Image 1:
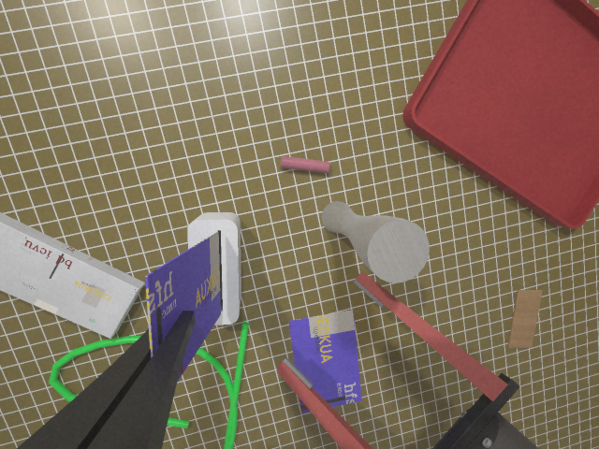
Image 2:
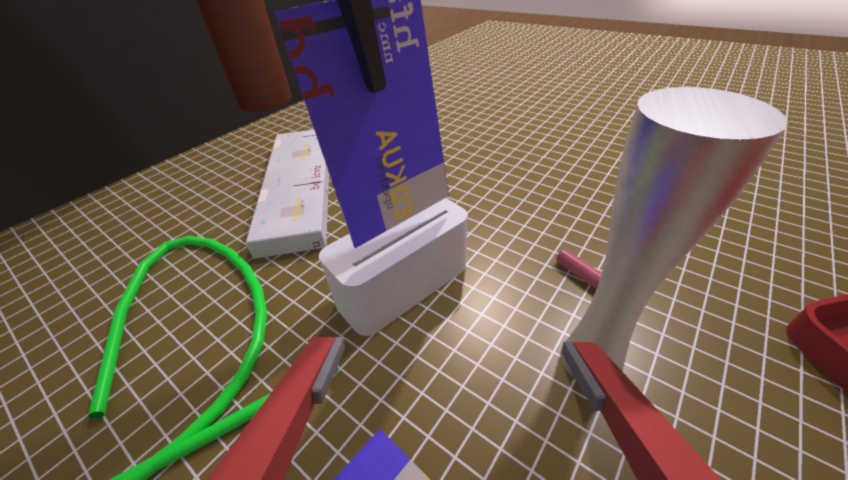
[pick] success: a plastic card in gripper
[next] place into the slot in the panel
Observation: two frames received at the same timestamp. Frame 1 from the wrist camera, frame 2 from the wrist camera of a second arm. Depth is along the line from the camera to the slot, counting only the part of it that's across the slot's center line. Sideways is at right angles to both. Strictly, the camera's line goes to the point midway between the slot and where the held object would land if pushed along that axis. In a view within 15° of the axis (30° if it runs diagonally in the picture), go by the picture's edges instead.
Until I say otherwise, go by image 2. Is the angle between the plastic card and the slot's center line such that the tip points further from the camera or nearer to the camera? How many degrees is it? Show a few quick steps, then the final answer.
If it were straight, the plastic card would be seen about 52° from end-on
It's seen about 60° from end-on
Its rear end leans 60 - 52 = 8° further from the camera, so its tip points nearer to the camera
Answer: 8 degrees nearer
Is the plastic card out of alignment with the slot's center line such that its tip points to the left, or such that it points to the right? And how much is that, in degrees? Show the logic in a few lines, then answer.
Tip at [405, 220]
50 mm back along its center line: [379, 108]
If it were straight, that would be at [392, 113]
The difference has a component of 12.4 px to the left
At about 2.71 px/mm, that's 12.4 / 2.71 = 4.6 mm
Its rear end leans asin(4.6 / 50) = 5° that way, so its tip points to the right
Answer: 5 degrees right
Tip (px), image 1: [219, 273]
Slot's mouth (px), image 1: [220, 271]
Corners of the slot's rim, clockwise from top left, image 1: [217, 231], [220, 231], [222, 311], [219, 311]
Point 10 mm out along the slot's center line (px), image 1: [218, 276]
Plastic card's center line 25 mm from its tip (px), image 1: [206, 288]
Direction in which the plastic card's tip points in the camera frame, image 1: [0.04, -0.16, 0.99]
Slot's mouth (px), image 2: [403, 235]
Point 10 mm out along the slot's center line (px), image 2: [401, 219]
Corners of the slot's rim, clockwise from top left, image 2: [353, 263], [444, 210], [447, 211], [355, 265]
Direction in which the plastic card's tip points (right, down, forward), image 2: [0.17, 0.82, 0.55]
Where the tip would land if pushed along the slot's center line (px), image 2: [406, 234]
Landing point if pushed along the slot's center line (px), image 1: [220, 269]
